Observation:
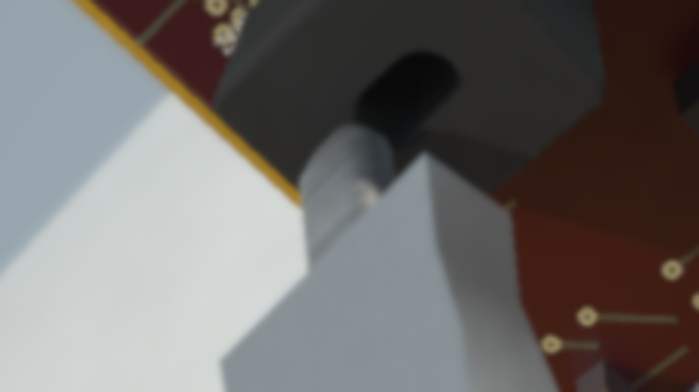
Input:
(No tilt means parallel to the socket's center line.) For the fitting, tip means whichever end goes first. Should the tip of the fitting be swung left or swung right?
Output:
It should be swung right.

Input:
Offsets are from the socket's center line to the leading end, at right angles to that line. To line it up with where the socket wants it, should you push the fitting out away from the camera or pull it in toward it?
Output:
Pull in

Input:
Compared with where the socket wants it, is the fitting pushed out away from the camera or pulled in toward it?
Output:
Pushed out

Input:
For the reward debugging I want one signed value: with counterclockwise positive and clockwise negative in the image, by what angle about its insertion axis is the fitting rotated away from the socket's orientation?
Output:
4°

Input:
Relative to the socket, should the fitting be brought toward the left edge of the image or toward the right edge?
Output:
It should be brought toward the right edge.

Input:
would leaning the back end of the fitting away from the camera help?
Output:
no

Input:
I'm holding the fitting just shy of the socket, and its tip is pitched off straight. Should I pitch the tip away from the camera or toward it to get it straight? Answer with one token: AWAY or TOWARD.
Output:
AWAY
